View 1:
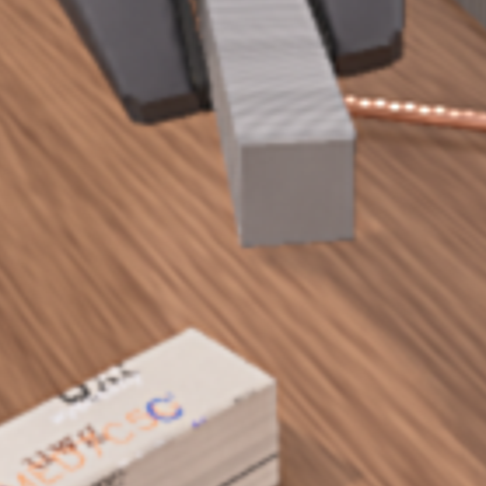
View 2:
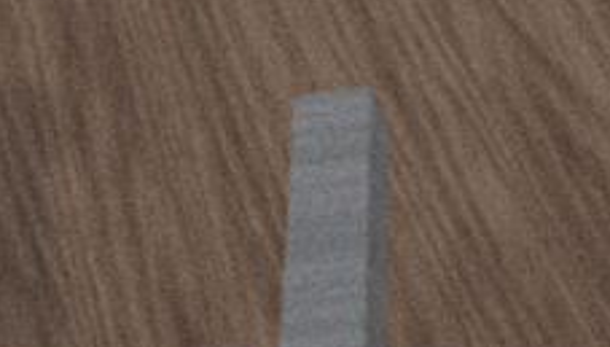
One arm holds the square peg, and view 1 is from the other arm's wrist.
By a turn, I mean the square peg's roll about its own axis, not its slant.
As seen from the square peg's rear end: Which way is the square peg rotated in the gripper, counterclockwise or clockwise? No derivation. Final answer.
Counterclockwise

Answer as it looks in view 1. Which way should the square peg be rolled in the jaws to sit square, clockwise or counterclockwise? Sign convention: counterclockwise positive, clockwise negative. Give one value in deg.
11.0
